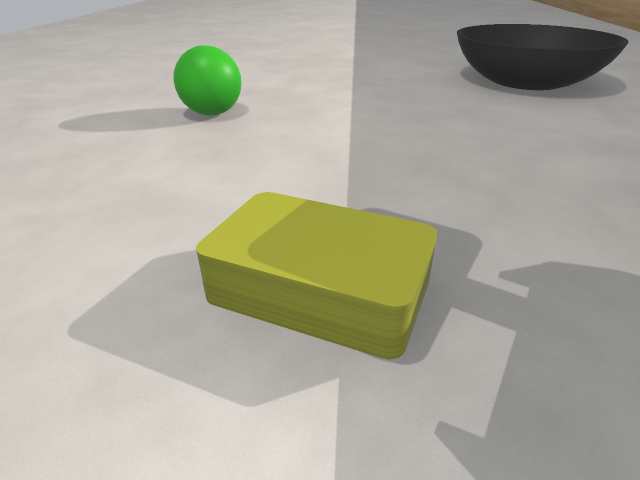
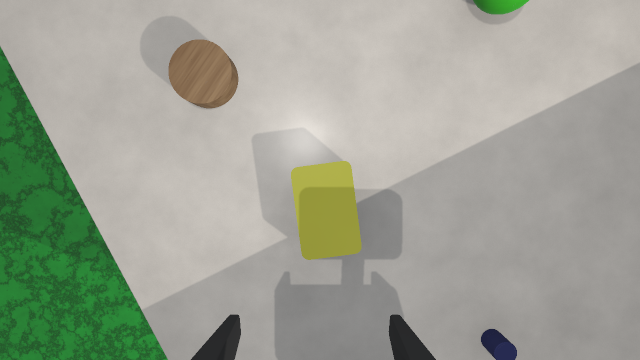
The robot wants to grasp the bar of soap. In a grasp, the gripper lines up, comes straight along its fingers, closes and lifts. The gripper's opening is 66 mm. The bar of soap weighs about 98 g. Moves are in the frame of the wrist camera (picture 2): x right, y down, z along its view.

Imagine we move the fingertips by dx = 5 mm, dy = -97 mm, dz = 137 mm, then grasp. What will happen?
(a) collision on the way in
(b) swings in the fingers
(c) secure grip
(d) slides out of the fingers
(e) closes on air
e

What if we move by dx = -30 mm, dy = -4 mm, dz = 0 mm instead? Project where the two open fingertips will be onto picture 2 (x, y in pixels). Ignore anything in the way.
(172, 314) and (321, 314)

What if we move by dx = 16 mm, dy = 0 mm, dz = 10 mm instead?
(279, 313) and (418, 313)
